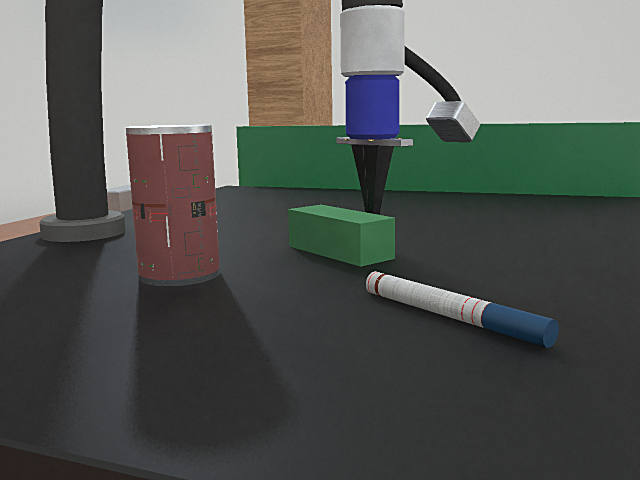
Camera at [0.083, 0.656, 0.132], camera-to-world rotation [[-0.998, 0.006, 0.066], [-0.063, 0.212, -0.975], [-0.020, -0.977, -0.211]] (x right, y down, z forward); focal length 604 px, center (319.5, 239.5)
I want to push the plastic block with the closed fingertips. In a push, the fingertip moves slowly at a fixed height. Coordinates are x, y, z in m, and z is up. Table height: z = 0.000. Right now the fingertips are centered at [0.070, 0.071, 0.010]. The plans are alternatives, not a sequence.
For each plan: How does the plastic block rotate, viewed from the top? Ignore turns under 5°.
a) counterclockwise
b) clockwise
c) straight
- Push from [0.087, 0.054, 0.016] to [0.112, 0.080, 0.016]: a
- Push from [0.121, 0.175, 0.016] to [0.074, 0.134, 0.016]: a
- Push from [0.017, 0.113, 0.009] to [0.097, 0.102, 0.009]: b
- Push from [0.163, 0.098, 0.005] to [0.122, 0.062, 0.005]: b
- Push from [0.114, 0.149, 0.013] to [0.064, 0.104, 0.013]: a
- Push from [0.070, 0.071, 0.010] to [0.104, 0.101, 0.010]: c
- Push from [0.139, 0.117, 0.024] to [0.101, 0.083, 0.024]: b
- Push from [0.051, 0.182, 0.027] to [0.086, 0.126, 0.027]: c
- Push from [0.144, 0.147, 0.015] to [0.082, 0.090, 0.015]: a
